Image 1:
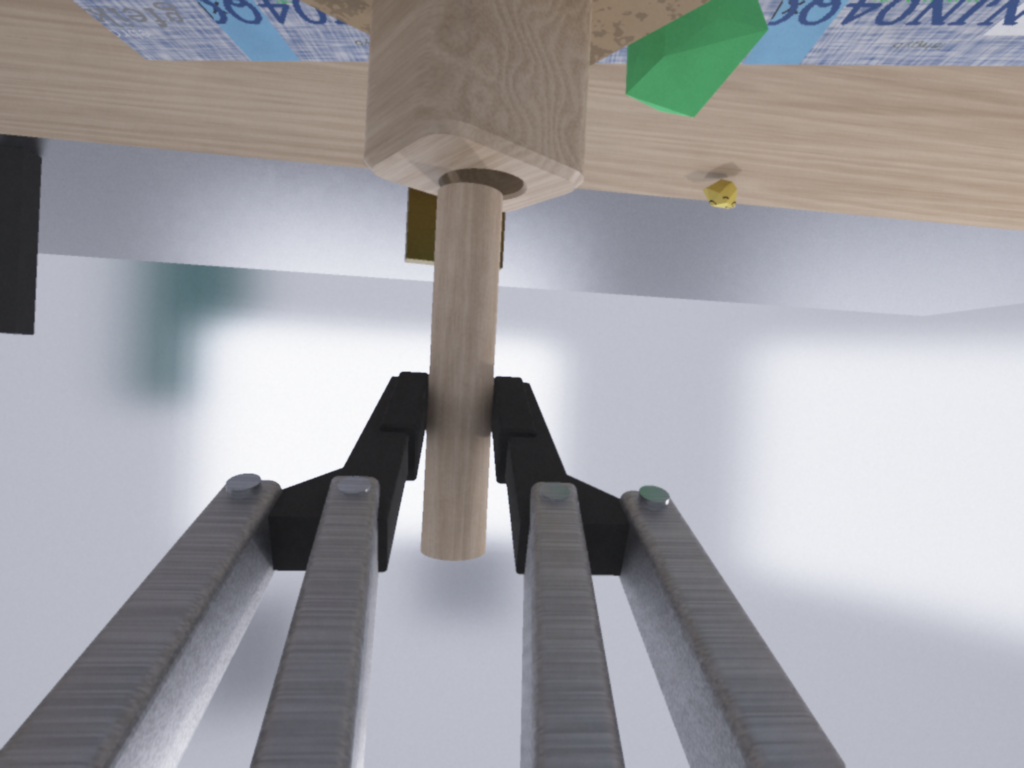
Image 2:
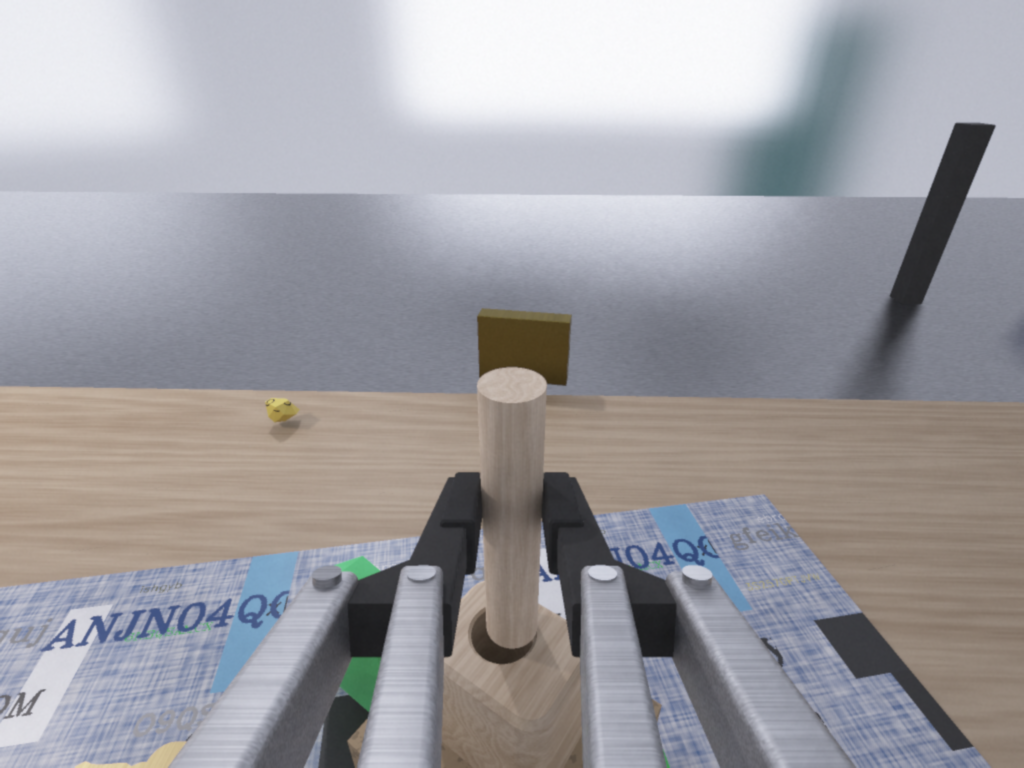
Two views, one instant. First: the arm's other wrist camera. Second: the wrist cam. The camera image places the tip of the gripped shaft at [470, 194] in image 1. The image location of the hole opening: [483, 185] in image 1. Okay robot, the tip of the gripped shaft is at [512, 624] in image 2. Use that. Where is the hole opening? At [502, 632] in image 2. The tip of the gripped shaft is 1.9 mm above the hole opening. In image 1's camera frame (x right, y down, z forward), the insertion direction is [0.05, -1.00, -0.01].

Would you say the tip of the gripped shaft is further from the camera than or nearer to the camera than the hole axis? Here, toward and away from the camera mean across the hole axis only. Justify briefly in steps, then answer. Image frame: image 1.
Image 1: tip at [470, 194], hole at [483, 185]
Image 2: tip at [512, 624], hole at [502, 632]
Let g be the gap along the axis, d the offset away from image 1's camera, and s the offset to the right in image 1
s ≈ -2.8 mm
In image 1 it looks 2.1 mm out along the axis: 0.94 g + 0.34 d = 2.1
In image 2 it looks 2.0 mm out along the axis: 0.57 g + 0.82 d + 0.01 s = 2.0
Solving: g = 1.8 mm, d = 1.2 mm
Answer: Further
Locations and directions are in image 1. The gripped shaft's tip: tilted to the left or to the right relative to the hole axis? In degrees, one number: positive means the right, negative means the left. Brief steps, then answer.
Tip at [470, 194]
50 mm back along its center line: [460, 409]
If it were straight, that would be at [460, 409]
The difference has a component of 0.0 px to the left
At about 4.3 px/mm, that's 0.0 / 4.3 = 0.0 mm
Its tail end leans asin(0.0 / 50) = 0° that way
Answer: 0
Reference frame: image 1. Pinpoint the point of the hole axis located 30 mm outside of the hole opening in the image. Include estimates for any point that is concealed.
[476, 315]
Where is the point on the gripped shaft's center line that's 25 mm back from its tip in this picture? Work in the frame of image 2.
[512, 566]
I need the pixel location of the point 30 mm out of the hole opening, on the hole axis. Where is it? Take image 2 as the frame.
[501, 562]
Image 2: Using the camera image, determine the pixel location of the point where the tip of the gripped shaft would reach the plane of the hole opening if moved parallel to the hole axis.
[512, 628]
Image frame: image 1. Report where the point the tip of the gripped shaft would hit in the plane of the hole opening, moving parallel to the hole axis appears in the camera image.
[470, 186]
